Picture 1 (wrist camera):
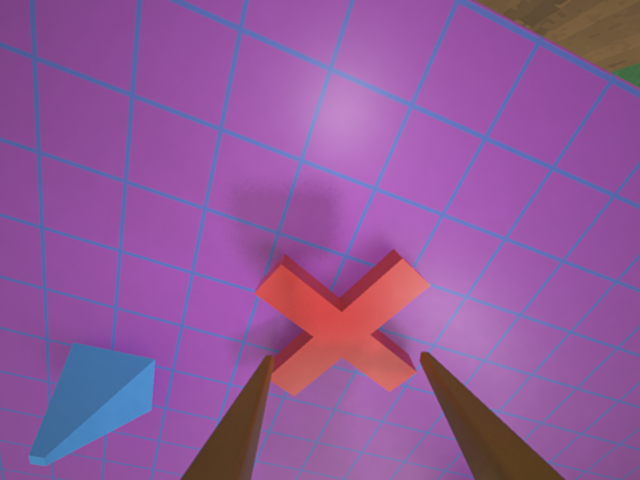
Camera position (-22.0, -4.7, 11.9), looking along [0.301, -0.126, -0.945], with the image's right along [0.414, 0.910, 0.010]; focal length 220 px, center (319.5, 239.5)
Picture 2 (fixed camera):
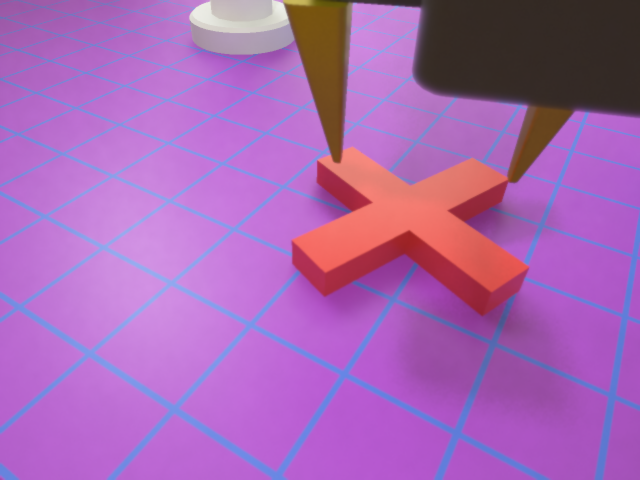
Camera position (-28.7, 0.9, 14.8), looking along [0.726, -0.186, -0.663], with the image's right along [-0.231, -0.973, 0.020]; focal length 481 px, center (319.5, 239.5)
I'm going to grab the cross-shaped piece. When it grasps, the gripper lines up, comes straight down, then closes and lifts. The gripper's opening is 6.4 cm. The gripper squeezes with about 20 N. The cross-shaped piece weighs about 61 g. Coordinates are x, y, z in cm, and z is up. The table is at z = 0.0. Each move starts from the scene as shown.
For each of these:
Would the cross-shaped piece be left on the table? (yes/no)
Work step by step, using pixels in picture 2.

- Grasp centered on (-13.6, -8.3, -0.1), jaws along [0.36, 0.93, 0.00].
Open fingertips: (361, 235) and (499, 249)
Their height above the table: -0.1 cm
Way in: a finger hits the cross-shaped piece at (364, 207).
Answer: yes

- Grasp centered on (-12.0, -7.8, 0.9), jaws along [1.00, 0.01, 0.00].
Open fingertips: (387, 168) and (438, 249)
Their height above the table: 0.9 cm
Way in: a finger hits the cross-shaped piece at (435, 242).
Answer: yes
